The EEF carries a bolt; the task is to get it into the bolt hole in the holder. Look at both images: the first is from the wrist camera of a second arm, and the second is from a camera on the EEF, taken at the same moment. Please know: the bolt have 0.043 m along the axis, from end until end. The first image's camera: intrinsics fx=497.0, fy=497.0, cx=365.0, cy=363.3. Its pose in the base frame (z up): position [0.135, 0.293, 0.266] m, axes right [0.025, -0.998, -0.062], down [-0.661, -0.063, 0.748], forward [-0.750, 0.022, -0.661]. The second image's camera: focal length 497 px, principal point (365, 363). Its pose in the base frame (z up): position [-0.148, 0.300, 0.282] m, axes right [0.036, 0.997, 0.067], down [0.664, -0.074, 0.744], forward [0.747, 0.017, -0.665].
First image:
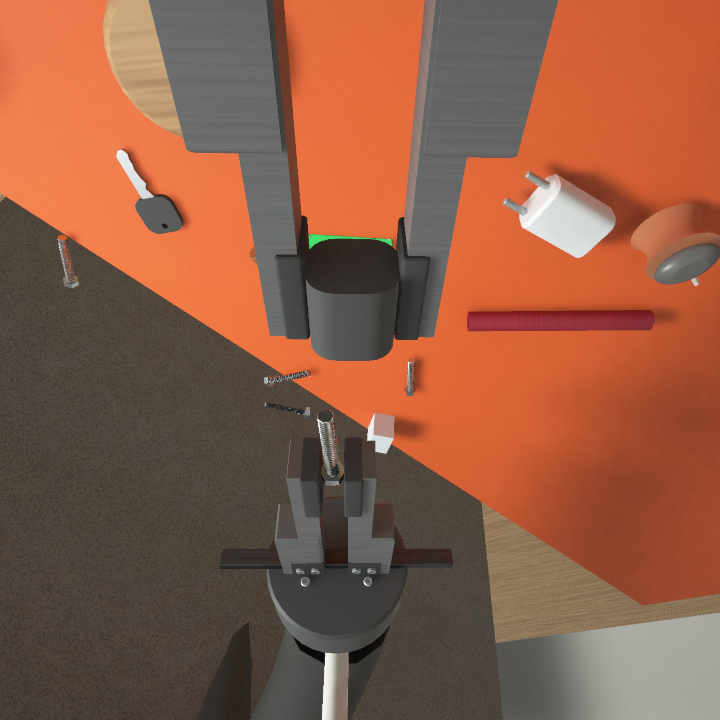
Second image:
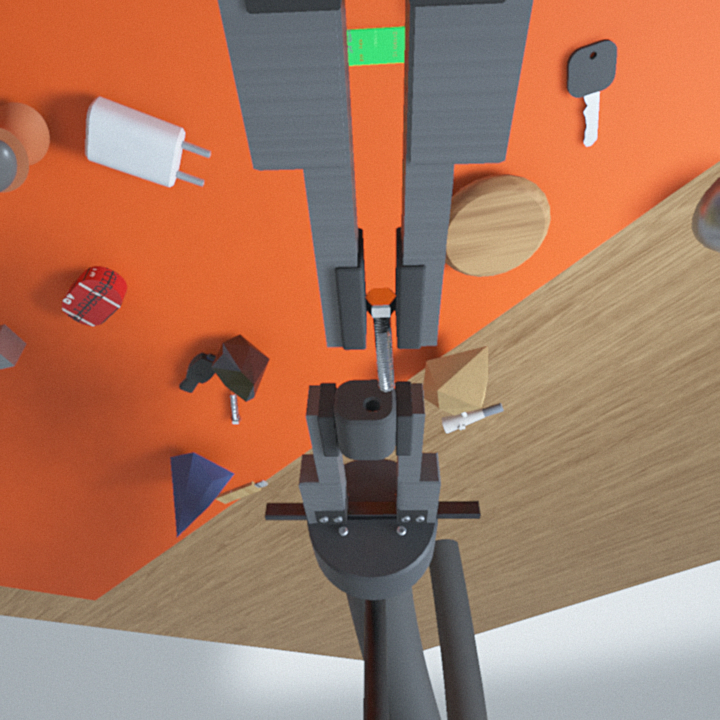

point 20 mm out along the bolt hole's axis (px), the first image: (342, 380)
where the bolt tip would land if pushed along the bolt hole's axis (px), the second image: (386, 426)
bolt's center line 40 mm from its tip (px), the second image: (380, 302)
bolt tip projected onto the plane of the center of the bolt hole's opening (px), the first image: (322, 367)

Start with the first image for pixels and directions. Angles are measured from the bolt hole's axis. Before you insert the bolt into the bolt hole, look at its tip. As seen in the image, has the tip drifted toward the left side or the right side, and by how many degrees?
The left side, 2 degrees

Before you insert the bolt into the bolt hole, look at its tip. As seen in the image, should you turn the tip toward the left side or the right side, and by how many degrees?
The right side, 2 degrees
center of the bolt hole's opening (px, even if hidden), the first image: (341, 341)
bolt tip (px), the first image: (325, 415)

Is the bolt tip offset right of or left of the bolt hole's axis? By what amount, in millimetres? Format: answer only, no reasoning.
left, 6.4 mm

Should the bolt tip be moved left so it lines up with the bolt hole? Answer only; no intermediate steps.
no
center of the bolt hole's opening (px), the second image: (372, 404)
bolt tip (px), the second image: (386, 385)
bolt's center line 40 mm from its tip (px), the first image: (332, 472)
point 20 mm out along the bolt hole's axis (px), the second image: (371, 373)

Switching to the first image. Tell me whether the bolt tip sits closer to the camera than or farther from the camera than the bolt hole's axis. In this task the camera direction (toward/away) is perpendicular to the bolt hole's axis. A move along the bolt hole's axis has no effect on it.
closer
